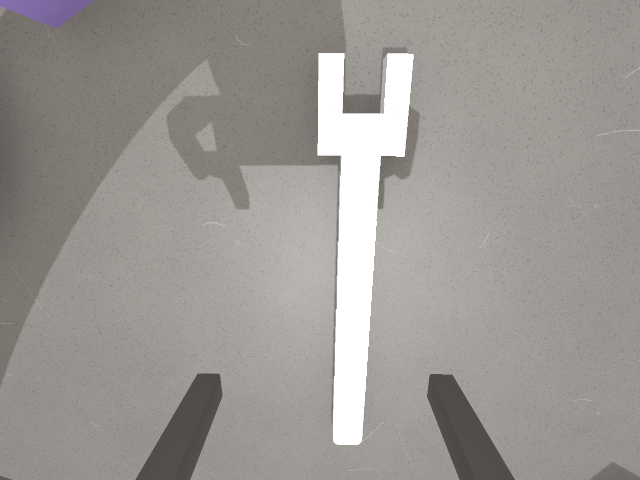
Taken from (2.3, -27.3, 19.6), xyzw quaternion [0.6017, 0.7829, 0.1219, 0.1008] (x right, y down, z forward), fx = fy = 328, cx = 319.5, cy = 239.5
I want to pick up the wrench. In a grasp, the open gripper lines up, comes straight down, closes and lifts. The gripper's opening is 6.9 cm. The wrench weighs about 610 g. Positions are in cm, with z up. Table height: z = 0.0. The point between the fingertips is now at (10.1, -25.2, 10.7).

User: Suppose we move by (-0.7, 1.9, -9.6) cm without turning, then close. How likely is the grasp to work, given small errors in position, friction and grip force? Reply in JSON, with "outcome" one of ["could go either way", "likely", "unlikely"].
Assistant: {"outcome": "could go either way"}

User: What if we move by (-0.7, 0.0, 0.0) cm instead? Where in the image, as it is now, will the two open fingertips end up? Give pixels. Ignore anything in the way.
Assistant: (224, 369) and (435, 370)

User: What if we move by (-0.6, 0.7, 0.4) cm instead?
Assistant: (241, 384) and (458, 384)
